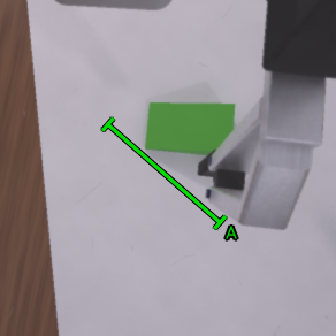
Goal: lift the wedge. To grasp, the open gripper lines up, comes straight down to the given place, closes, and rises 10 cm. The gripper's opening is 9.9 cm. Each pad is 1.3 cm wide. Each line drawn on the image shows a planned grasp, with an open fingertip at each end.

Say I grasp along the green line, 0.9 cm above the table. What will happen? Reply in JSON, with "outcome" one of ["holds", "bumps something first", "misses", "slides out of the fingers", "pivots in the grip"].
{"outcome": "misses"}
